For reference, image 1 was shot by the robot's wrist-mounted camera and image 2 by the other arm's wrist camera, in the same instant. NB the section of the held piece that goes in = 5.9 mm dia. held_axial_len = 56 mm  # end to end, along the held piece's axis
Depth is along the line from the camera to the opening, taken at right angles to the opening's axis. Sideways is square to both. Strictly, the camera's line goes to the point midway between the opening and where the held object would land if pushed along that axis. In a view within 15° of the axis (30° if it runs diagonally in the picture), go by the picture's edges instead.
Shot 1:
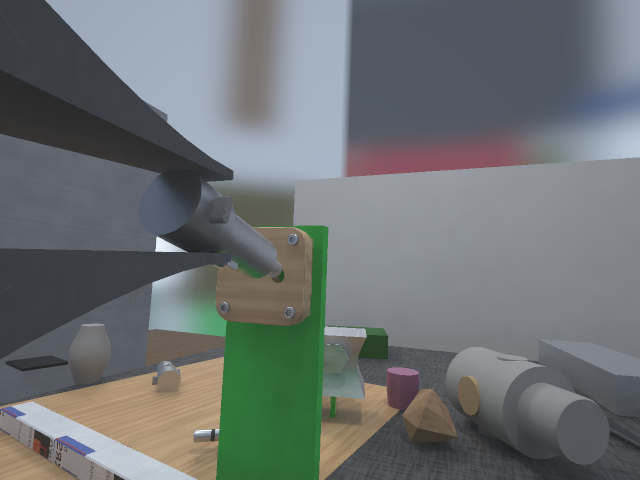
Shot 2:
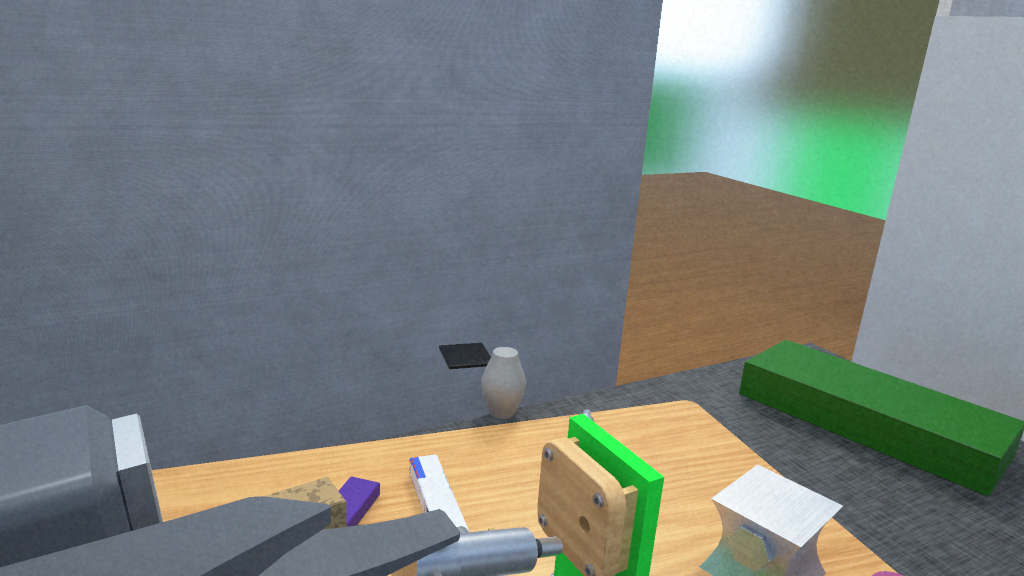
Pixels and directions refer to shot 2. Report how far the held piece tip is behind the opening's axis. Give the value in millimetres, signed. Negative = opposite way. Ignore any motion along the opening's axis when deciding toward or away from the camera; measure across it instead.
-6
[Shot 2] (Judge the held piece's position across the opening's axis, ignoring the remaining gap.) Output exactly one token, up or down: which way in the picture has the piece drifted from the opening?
down
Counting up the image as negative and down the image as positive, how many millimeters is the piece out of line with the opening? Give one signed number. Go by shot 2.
+3 mm
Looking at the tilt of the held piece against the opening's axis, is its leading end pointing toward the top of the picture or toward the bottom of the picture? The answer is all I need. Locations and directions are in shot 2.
Down
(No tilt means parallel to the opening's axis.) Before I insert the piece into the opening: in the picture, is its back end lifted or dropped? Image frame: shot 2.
Lifted
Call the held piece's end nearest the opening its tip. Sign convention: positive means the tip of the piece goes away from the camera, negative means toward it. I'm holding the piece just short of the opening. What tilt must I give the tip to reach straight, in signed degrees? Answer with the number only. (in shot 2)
-10.0
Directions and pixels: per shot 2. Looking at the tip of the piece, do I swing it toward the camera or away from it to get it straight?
Toward
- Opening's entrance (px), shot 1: (277, 275)
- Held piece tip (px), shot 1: (275, 270)
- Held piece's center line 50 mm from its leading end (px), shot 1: (186, 211)
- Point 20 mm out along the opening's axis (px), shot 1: (252, 274)
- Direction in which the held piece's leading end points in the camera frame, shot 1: [0.32, 0.35, 0.88]
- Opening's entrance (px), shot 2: (584, 524)
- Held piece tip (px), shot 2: (558, 545)
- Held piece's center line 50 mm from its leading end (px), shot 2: (422, 561)
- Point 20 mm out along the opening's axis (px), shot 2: (535, 542)
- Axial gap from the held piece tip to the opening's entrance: 16 mm
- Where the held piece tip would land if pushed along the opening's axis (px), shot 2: (596, 531)
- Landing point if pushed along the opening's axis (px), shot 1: (292, 271)
